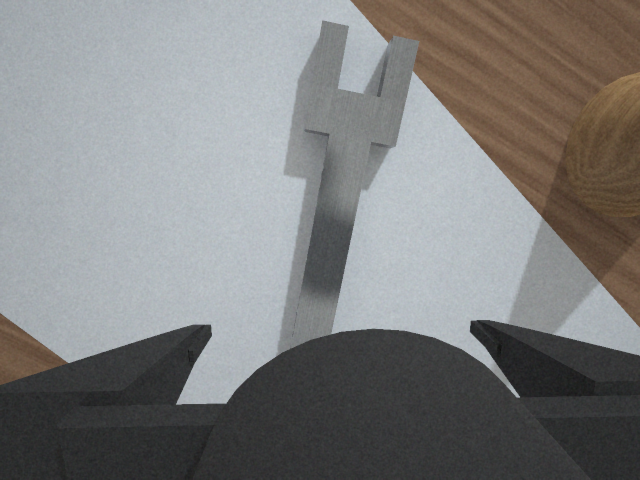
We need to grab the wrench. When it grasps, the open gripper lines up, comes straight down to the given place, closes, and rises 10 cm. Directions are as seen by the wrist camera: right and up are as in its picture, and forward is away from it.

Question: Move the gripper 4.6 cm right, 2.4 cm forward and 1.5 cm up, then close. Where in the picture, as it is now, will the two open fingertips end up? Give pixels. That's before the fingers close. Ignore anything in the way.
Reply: (330, 282) and (544, 279)

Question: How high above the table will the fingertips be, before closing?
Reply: 0.5 cm

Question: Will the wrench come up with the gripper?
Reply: No

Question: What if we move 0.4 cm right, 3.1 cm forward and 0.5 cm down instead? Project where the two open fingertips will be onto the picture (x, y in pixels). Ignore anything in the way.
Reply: (242, 321) and (447, 317)

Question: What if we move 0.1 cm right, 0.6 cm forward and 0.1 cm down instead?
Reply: (218, 328) and (464, 324)

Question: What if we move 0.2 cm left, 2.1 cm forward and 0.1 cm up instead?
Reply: (222, 315) and (442, 312)
